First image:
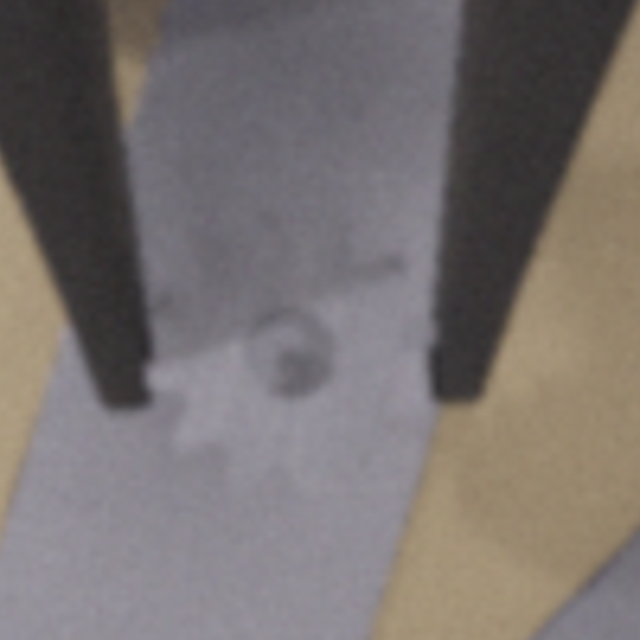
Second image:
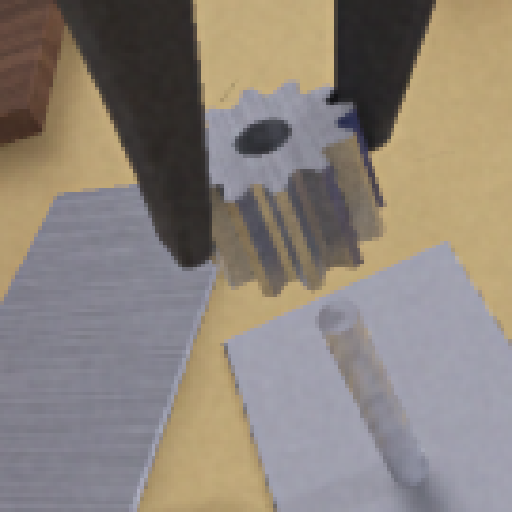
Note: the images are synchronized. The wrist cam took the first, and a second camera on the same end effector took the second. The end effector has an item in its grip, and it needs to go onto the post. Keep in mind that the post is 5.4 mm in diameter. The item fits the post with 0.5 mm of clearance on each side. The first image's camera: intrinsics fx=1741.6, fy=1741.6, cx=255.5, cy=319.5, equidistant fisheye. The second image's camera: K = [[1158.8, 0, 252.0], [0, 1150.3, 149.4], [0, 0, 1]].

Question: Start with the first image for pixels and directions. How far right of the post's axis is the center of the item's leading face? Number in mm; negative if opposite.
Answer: 0

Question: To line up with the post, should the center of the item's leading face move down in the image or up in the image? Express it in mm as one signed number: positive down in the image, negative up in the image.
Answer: 0

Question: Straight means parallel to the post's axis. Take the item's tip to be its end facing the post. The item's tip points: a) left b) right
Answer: b

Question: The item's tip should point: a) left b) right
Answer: a
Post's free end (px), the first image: [281, 357]
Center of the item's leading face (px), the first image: [290, 355]
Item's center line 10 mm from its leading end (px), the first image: [290, 354]
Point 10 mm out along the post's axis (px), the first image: [288, 356]
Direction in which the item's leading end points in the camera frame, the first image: [0.02, 0.03, 1.00]
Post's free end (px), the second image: [337, 316]
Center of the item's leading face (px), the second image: [298, 232]
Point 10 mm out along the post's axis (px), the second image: [311, 260]
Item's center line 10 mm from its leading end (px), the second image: [273, 166]
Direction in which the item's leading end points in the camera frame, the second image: [0.30, 0.77, 0.56]
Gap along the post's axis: 15 mm
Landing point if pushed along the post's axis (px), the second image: [337, 315]
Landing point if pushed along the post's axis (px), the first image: [280, 358]
